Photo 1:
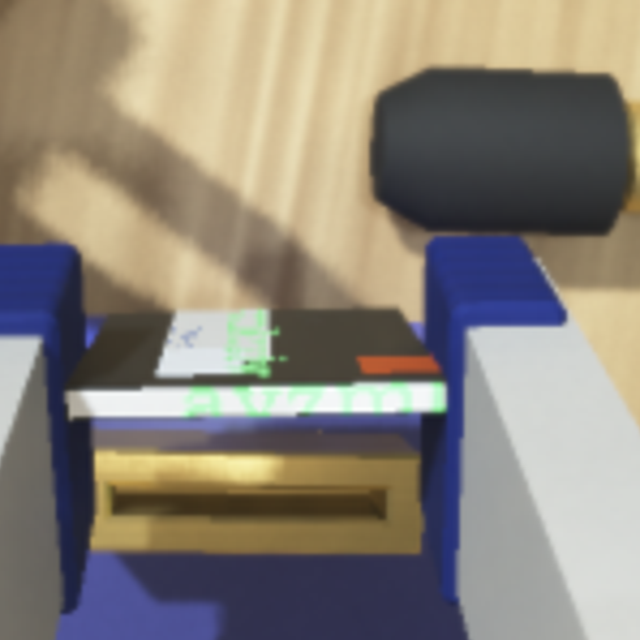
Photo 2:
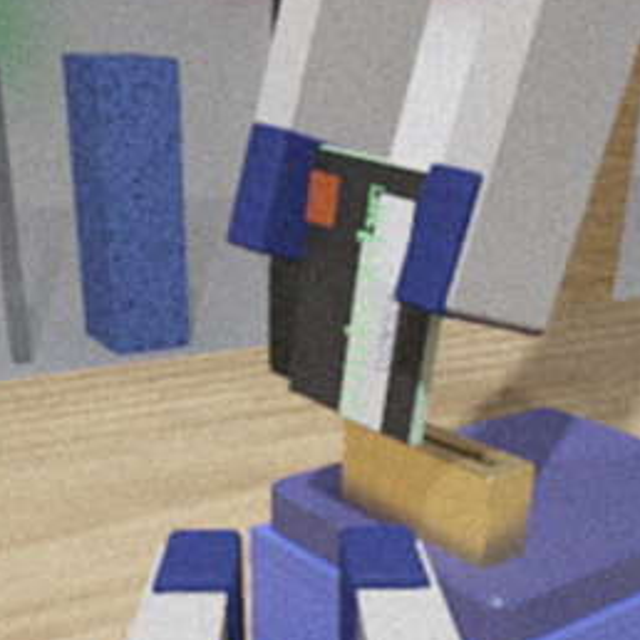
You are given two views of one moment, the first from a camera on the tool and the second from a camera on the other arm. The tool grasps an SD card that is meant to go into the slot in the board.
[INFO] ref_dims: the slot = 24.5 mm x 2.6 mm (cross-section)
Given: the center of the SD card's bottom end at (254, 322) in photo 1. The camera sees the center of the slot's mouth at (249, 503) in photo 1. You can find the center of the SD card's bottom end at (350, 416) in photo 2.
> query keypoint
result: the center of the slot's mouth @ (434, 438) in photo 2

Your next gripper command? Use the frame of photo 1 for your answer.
Tilt the SD card's back end 3° right and 5° up in the image, pivoting on its leading end. Turn it 3° clockwise, as seen from its back end. Shift the SD card 16 mm down in the image. Then guide it straight in.
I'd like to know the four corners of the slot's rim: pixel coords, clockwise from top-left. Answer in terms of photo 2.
(372, 417), (385, 414), (502, 461), (489, 465)
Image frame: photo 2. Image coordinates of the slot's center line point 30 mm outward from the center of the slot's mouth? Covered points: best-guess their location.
(451, 222)
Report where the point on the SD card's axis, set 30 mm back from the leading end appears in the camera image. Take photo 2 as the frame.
(384, 178)
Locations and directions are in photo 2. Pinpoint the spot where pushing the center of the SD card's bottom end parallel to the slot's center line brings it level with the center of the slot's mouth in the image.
(349, 463)
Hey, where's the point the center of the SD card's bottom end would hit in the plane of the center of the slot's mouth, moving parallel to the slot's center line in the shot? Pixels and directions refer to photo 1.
(250, 317)
